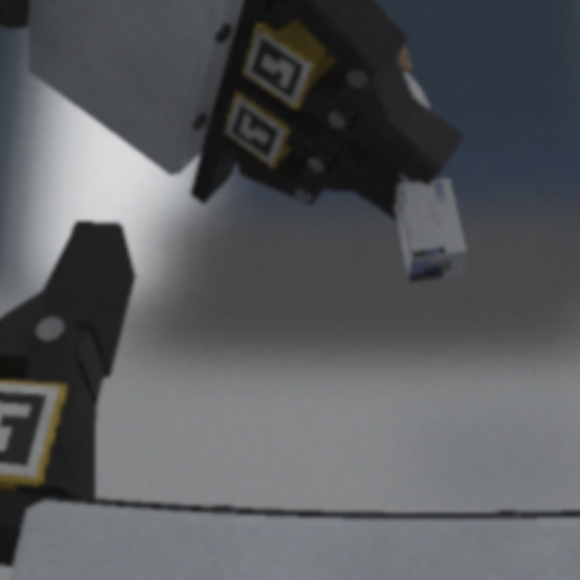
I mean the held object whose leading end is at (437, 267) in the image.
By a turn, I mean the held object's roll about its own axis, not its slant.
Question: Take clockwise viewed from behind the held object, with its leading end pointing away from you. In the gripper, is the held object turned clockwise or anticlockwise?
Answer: Clockwise
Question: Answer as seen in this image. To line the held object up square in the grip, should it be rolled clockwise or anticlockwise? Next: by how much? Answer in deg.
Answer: 17° clockwise
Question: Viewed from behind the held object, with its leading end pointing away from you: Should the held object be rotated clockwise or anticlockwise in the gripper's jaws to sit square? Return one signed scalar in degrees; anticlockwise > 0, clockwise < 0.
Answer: 17
